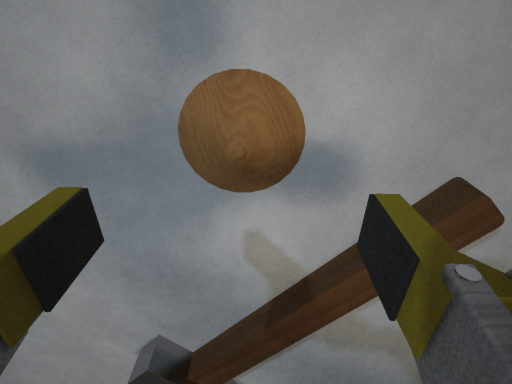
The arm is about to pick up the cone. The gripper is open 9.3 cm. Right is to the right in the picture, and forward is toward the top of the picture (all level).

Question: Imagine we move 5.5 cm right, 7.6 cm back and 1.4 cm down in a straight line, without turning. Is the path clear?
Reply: Yes.
